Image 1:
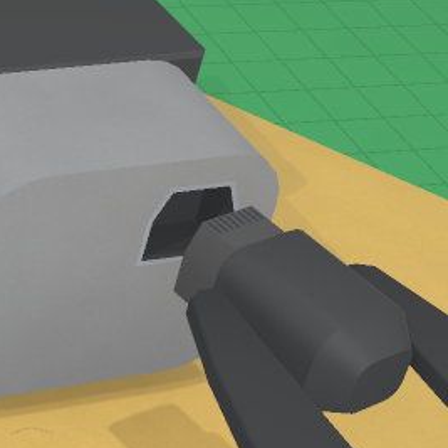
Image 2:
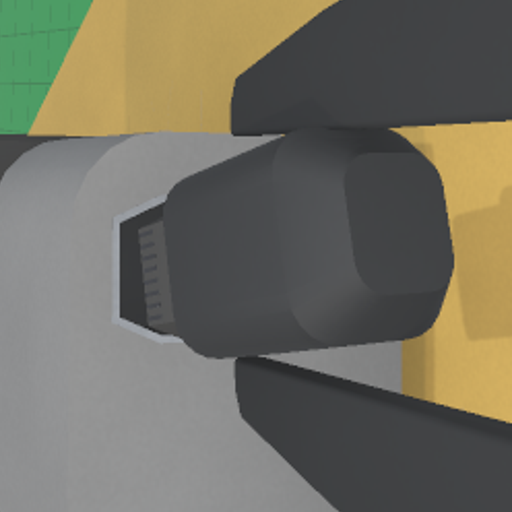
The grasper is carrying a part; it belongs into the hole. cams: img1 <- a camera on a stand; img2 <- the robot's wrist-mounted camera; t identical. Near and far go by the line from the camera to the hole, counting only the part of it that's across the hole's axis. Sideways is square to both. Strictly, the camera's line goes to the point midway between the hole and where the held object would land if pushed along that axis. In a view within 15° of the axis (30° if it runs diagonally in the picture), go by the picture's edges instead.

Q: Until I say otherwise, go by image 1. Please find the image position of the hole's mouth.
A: (191, 222)
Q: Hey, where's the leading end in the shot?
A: (216, 245)
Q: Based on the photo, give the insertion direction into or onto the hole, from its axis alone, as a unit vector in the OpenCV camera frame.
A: [-0.33, -0.58, 0.74]
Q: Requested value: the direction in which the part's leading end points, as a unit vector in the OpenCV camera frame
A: [-0.51, -0.55, 0.66]
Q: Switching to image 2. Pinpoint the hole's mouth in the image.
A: (172, 268)
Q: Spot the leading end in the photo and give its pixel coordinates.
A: (196, 274)
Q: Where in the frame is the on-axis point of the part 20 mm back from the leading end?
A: (286, 251)
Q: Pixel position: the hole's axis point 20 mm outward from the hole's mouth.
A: (256, 282)
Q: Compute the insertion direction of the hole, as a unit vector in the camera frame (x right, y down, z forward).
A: [-0.37, 0.00, 0.93]
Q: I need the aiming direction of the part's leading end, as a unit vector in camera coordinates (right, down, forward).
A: [-0.36, 0.20, 0.91]
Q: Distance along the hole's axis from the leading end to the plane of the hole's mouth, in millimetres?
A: 8.2 mm
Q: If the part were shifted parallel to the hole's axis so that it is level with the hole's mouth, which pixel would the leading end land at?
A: (164, 269)
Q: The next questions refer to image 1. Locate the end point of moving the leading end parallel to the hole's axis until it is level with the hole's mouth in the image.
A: (192, 217)
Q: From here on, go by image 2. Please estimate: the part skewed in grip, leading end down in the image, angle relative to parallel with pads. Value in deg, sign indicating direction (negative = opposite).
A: 12
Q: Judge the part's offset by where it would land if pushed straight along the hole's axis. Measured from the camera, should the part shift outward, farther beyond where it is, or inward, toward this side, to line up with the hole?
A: Outward
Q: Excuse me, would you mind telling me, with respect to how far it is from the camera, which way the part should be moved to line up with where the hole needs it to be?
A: Farther from the camera
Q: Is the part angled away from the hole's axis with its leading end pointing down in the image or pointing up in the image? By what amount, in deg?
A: 11 deg down
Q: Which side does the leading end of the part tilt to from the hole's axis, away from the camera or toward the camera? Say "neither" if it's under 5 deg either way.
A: neither
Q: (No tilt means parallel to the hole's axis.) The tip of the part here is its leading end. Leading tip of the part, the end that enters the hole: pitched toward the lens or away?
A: Away
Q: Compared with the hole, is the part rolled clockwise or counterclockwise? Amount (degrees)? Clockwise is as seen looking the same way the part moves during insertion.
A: 2 deg counterclockwise
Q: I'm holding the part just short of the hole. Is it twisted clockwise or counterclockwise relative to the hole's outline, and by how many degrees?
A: Counterclockwise, 2 degrees.
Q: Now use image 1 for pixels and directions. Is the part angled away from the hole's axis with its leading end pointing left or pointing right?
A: Left
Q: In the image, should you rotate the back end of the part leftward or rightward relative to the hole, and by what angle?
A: Leftward, 8°
